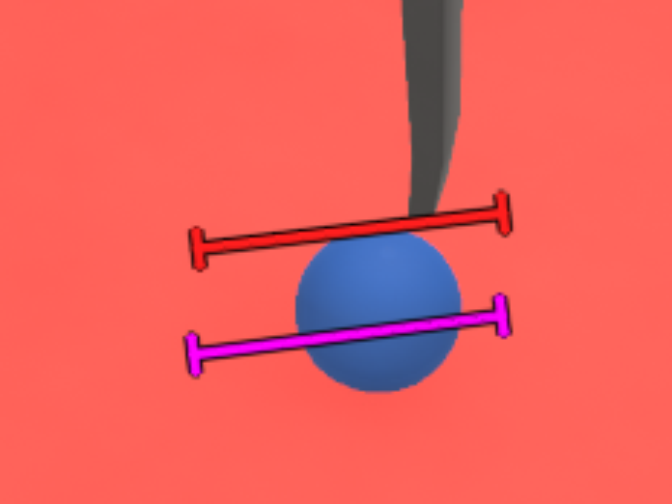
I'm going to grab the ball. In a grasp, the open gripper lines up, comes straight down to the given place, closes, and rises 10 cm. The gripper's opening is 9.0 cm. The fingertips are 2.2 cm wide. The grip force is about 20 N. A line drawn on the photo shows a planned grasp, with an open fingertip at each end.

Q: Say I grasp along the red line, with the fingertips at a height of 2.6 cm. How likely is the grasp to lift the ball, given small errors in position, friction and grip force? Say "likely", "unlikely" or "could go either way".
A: unlikely
